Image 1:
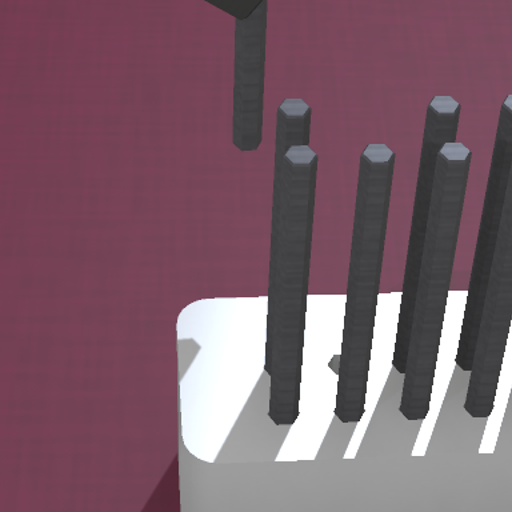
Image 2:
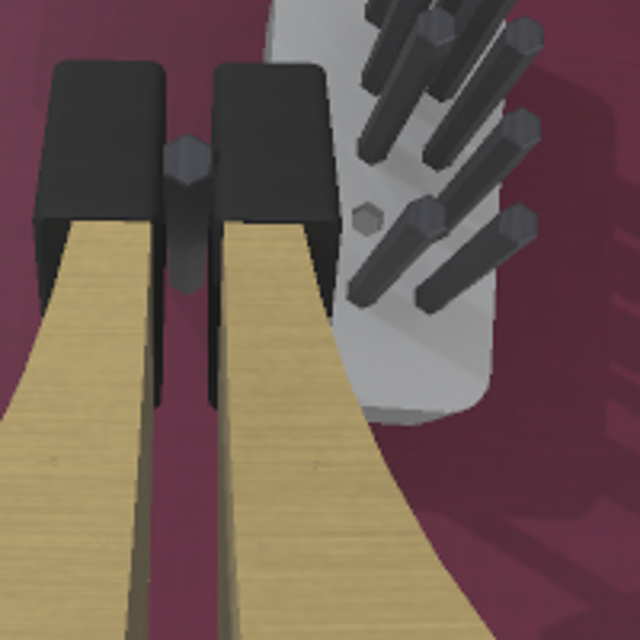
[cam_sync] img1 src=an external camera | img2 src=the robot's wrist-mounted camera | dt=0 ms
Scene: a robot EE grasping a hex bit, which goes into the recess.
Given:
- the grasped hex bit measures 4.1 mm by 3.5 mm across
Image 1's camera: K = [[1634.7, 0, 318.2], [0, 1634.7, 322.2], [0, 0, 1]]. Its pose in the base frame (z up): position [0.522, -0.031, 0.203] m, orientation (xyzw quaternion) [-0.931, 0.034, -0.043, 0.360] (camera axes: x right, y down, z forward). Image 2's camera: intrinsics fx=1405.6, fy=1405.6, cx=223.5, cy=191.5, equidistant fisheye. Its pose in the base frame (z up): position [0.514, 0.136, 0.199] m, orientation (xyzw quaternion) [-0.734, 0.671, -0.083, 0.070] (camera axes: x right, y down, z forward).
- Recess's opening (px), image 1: (343, 364)
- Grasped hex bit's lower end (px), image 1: (247, 143)
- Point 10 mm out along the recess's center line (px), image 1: (348, 316)
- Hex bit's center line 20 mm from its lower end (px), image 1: (250, 25)
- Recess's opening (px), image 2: (367, 219)
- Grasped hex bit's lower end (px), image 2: (186, 276)
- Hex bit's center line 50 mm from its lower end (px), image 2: (188, 166)
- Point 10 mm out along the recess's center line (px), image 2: (378, 202)
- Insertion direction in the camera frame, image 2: [-0.03, 0.21, 0.98]
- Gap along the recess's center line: 23 mm
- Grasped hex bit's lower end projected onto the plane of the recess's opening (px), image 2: (186, 305)
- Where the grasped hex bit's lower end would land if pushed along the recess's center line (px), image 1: (243, 259)
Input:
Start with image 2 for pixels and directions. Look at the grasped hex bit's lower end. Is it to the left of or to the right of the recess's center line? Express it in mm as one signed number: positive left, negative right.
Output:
22
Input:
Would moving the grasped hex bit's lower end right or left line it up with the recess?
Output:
Right
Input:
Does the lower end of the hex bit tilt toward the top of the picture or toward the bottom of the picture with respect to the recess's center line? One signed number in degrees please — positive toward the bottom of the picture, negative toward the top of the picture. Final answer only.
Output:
0
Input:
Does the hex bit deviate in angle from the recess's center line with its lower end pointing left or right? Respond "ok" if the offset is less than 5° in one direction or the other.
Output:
ok
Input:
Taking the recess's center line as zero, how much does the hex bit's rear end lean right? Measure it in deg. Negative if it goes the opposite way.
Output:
0
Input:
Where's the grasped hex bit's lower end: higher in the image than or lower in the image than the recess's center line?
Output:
Lower
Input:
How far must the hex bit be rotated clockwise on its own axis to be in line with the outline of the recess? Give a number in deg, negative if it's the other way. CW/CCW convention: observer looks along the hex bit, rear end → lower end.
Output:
4
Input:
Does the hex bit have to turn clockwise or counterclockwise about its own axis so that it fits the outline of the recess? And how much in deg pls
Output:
Clockwise, 4°
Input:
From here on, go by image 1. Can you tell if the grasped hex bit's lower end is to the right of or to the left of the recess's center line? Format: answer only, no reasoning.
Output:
Left
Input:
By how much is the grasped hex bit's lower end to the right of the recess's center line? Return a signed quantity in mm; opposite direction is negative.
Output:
-15
